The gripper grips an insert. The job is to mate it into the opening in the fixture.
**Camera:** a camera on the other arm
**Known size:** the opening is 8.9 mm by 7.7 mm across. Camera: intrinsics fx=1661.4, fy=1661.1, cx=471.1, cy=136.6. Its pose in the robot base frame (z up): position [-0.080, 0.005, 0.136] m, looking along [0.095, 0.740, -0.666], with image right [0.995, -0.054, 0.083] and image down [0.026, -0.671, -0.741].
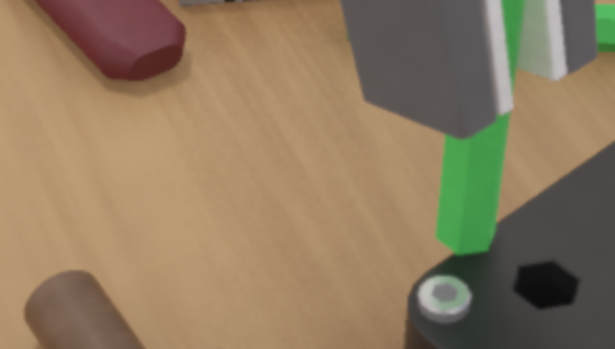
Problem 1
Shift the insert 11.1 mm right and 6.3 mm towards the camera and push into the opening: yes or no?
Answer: Yes. It's already straight, so go ahead.

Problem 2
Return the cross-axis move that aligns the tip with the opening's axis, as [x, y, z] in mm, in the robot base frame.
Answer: [9.9, -8.1, 0.0]

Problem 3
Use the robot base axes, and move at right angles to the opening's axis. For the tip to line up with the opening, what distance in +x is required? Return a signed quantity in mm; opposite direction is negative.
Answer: 9.9

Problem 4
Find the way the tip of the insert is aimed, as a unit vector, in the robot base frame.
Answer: [0.00, 0.00, -1.00]

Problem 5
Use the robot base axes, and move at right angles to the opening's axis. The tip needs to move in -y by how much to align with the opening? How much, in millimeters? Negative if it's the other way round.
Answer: 8.1
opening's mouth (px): [546, 283]
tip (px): [465, 235]
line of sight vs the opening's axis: 44 degrees
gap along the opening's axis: 0.2 mm
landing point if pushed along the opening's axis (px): [465, 236]
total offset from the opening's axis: 12.8 mm
